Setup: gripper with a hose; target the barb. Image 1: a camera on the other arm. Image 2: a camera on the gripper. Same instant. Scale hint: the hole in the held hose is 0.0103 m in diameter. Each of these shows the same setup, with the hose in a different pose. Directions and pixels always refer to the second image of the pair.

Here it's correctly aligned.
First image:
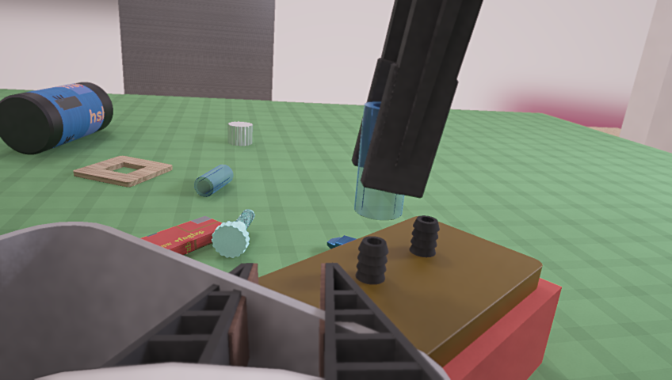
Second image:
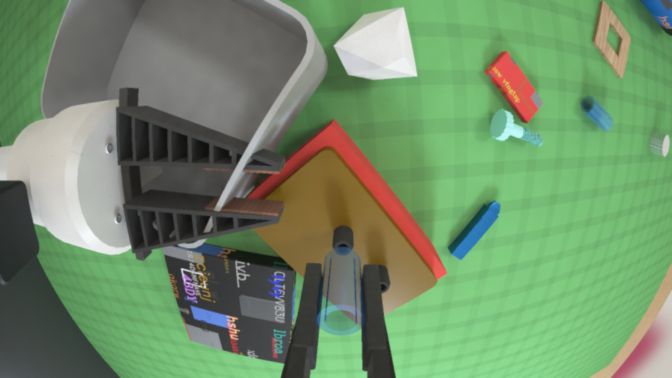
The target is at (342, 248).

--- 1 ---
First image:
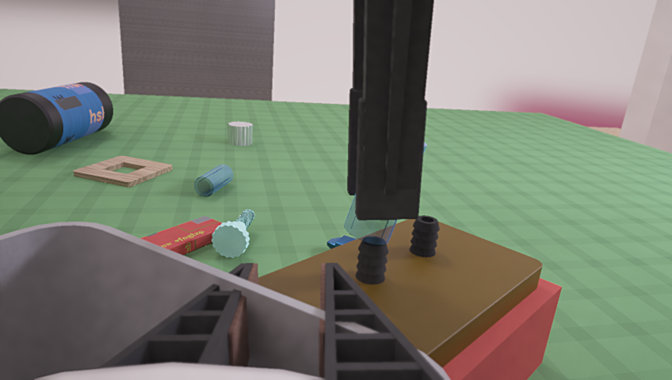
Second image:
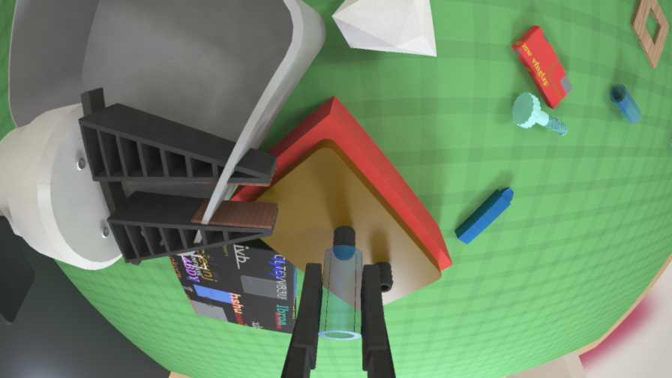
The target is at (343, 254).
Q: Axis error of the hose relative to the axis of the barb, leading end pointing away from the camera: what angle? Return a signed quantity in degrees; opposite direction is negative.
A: -13.8

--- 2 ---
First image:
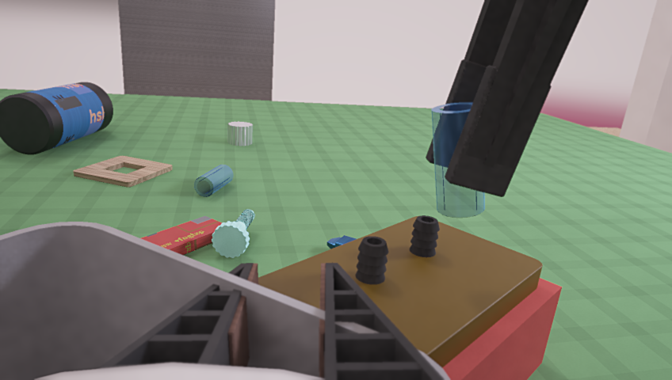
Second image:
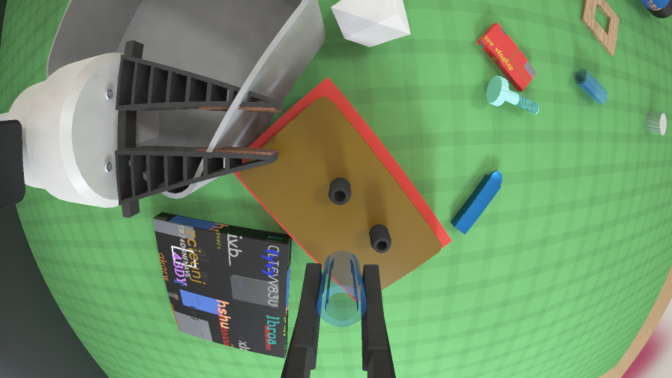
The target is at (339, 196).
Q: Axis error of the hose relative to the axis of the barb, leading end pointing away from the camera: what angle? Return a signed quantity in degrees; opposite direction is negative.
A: +11.4
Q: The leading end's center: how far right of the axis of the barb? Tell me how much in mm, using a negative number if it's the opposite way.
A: +2.1
